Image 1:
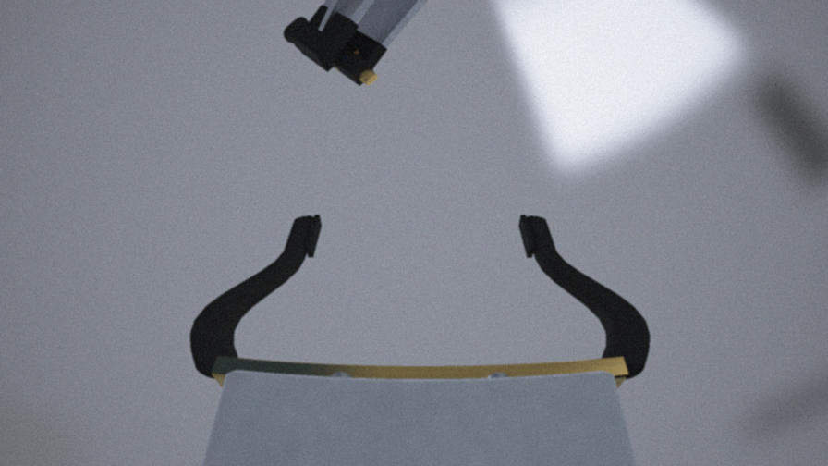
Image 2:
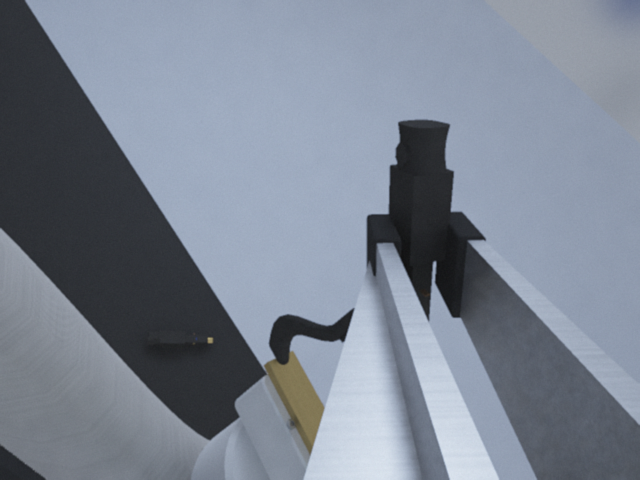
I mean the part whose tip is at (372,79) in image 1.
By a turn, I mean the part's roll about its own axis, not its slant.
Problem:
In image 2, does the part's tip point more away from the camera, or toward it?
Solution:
away

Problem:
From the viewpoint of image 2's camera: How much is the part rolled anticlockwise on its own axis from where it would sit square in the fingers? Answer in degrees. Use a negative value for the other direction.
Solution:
18
